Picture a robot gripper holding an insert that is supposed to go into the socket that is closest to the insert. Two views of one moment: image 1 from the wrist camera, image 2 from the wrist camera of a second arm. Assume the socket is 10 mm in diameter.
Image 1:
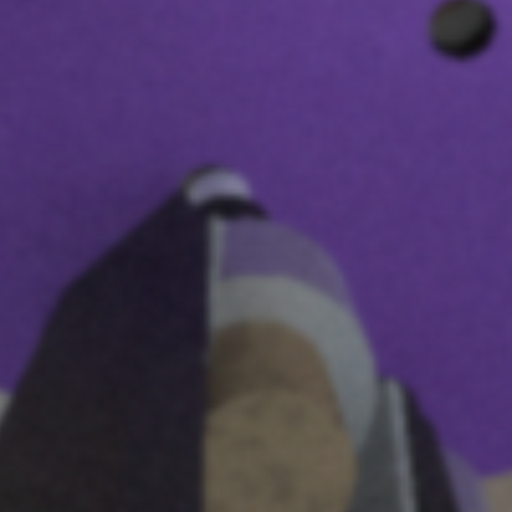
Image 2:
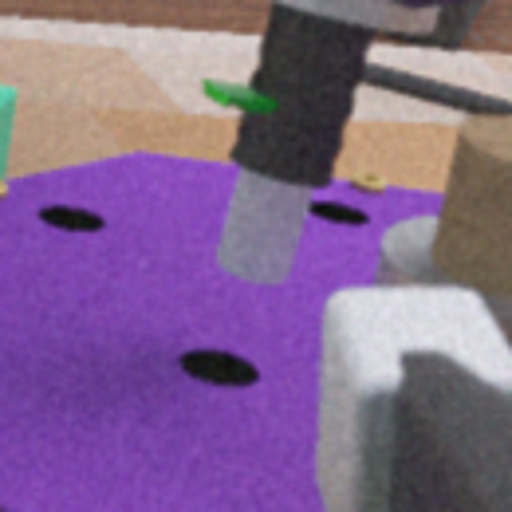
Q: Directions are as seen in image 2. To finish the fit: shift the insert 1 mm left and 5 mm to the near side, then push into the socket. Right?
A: Not yet. Tilt the insert's back end 4° left and 5° to the near side, pivoting on its tip. Then make that move, and slide it straight in.
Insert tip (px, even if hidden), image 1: [218, 200]
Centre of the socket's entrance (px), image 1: [210, 196]
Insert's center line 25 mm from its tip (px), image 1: [233, 288]
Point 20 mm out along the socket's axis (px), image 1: [209, 270]
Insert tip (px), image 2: [250, 271]
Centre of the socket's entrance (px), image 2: [219, 367]
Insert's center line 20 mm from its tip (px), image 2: [295, 114]
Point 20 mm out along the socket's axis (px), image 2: [250, 214]
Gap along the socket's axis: 11 mm
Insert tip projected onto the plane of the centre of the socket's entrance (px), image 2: [234, 352]
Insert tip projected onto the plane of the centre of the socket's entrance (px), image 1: [219, 164]
